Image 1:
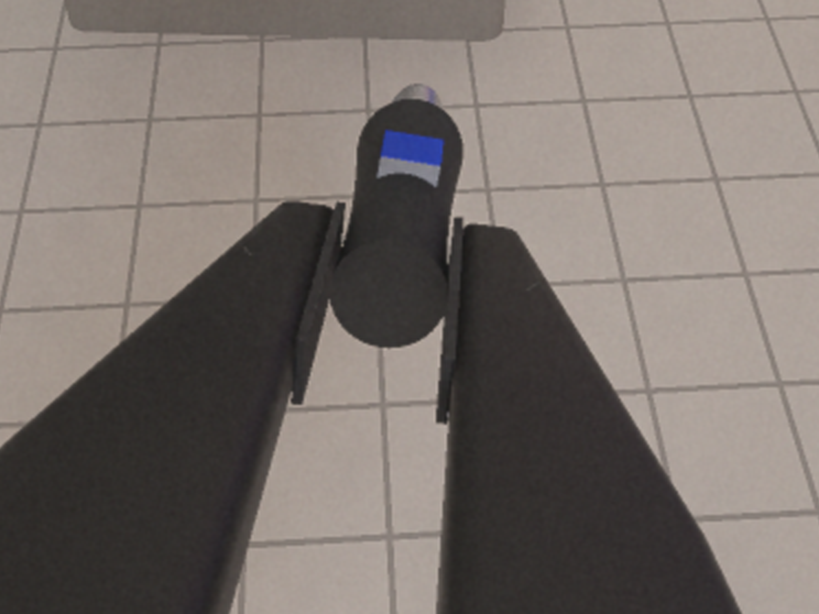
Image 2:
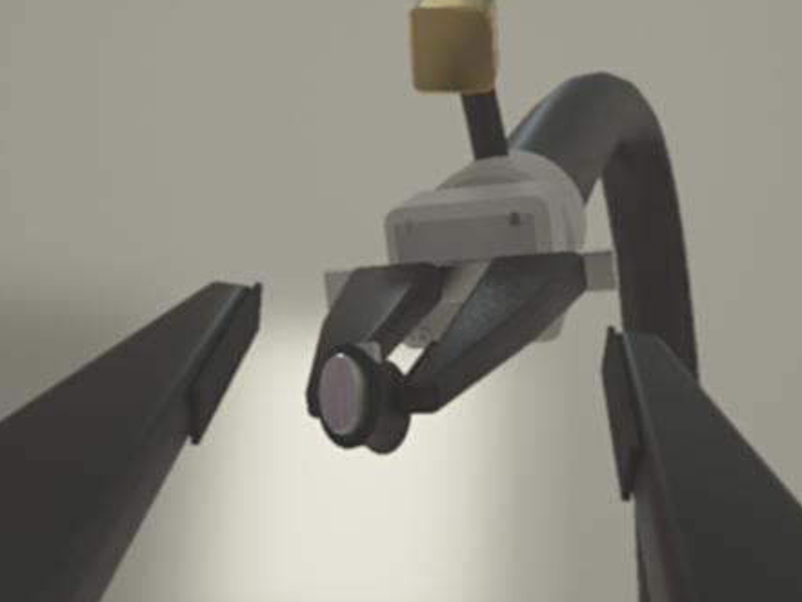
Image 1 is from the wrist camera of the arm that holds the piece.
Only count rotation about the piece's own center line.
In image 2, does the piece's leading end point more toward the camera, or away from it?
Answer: toward

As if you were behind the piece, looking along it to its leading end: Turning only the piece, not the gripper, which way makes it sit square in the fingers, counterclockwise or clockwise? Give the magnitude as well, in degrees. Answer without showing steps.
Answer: 3° counterclockwise

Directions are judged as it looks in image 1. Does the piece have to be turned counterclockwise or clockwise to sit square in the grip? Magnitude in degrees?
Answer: 3° counterclockwise
